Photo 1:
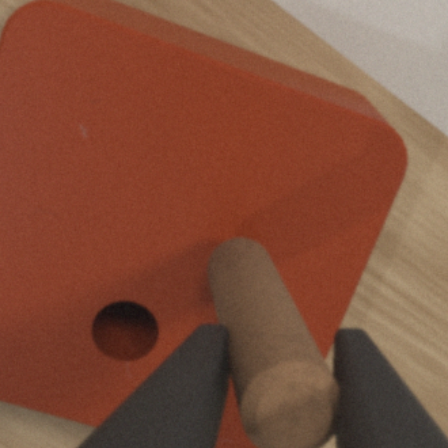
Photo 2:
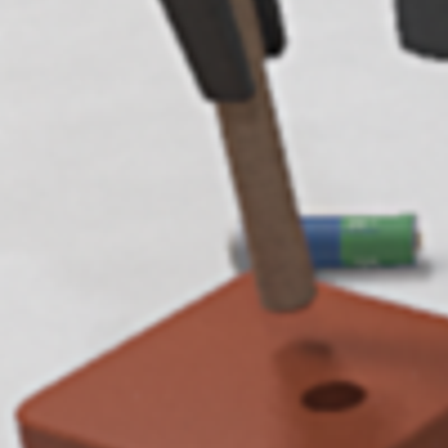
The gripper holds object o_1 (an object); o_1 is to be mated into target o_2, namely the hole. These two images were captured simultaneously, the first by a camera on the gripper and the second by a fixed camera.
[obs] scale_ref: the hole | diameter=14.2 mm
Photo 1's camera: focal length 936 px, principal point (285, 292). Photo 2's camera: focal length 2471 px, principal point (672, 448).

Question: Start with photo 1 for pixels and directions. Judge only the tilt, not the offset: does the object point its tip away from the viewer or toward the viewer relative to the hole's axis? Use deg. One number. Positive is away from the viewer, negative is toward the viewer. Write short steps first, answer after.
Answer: If it were straight, the object would be seen about 21° from end-on
It's seen about 15° from end-on
Its back end leans 21 - 15 = 6° toward the viewer, so its tip points away from the viewer
Answer: 6

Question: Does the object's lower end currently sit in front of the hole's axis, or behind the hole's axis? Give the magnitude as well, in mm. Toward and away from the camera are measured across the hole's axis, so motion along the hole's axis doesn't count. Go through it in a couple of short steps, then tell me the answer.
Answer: Photo 1: tip at (238, 267), hole at (125, 331)
Photo 2: tip at (290, 306), hole at (333, 396)
Let g be the gap along the axis, d the offset away from photo 1's camera, and s the offset to the right in photo 1
s ≈ 22.7 mm
In photo 1 it looks -16.1 mm out along the axis: 0.42 g + 0.9 d - 0.12 s = -16.1
In photo 2 it looks 20.8 mm out along the axis: 0.89 g - 0.21 d + 0.42 s = 20.8
Solving: g = 8.2 mm, d = -18.7 mm
Answer: In front, 18.7 mm

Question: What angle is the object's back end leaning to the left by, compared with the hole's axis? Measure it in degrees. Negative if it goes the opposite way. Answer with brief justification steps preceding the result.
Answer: Tip at (238, 267)
50 mm back along its center line: (268, 347)
If it were straight, that would be at (253, 385)
The difference has a component of 13.2 px to the right
At about 6.69 px/mm, that's 13.2 / 6.69 = 2.0 mm
Its back end leans asin(2.0 / 50) = 2° that way, so its tip points to the left
Answer: -2

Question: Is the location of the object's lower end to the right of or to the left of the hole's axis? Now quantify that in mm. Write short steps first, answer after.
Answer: Tip at (238, 267), hole at (125, 331)
Gap along the axis ≈ 8.4 mm
Pushed straight in, it lands at (237, 252)
Its miss has a component of 108.7 px to the right
Scale that way ≈ 4.8 px/mm
Offset = 108.7 / 4.8 = 22.6 mm
Answer: Right, 22.6 mm

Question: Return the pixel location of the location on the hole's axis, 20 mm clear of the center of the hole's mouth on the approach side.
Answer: (118, 374)

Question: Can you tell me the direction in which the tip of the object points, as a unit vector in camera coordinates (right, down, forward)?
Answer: [-0.14, -0.26, 0.95]

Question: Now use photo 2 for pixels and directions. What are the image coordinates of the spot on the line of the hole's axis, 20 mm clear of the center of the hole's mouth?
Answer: (323, 311)

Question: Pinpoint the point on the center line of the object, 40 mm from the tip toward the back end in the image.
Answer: (250, 133)

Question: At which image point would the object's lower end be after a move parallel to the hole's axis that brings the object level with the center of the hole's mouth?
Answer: (295, 340)
